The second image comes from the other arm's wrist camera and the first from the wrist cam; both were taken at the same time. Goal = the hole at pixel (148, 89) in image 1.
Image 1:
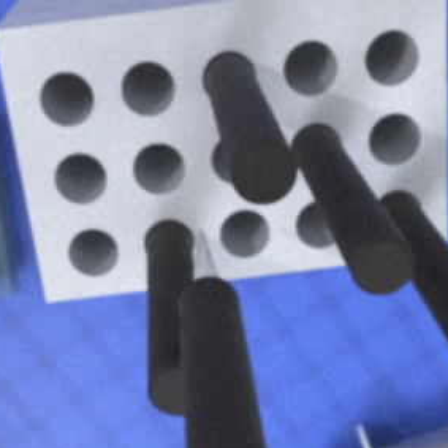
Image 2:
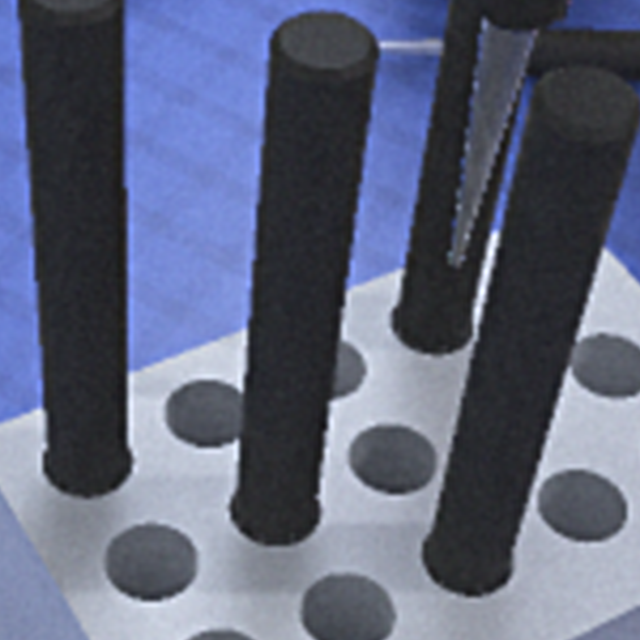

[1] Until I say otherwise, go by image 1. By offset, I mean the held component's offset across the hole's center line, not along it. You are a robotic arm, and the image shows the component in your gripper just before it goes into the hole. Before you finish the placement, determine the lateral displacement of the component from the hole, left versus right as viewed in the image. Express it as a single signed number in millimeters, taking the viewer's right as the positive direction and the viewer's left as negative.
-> +11 mm

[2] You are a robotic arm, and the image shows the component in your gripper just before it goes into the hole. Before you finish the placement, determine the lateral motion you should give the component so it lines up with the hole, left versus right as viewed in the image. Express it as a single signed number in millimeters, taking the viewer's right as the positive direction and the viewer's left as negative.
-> -11 mm

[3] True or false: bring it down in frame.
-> False

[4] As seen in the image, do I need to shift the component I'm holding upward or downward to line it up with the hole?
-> upward

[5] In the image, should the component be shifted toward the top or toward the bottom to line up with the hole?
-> Toward the top
